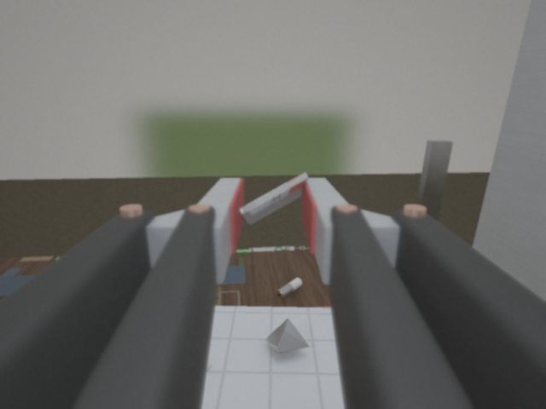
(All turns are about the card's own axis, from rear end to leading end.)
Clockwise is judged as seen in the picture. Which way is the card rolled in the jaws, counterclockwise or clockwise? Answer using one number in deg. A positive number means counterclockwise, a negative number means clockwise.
+30
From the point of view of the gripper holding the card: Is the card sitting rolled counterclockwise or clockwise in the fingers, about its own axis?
Counterclockwise
